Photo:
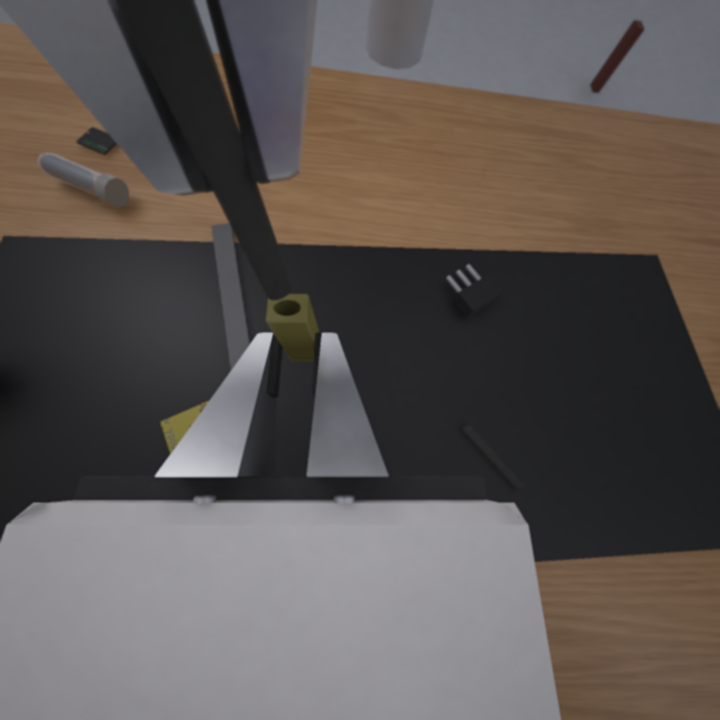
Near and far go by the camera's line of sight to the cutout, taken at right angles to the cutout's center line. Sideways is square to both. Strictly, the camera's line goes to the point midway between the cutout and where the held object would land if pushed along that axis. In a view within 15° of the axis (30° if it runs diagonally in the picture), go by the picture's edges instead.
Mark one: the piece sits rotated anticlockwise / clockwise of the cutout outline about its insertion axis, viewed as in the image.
anticlockwise

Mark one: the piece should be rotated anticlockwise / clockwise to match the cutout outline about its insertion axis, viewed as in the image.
clockwise

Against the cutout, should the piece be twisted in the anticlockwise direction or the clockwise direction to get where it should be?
clockwise

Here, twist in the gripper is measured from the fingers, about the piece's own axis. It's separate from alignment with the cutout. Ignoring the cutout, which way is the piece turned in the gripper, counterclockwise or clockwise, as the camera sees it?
It's turned counterclockwise in the gripper.
